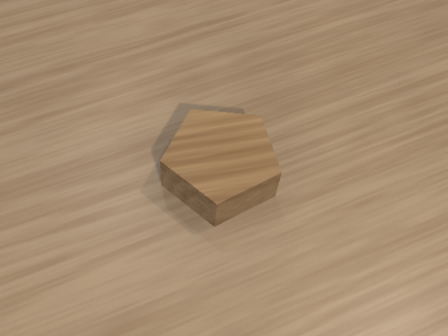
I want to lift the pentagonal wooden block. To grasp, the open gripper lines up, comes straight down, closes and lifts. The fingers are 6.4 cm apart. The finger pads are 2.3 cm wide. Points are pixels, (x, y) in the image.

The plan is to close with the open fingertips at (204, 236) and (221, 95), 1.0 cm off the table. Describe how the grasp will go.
It's held firmly, and lifts cleanly.
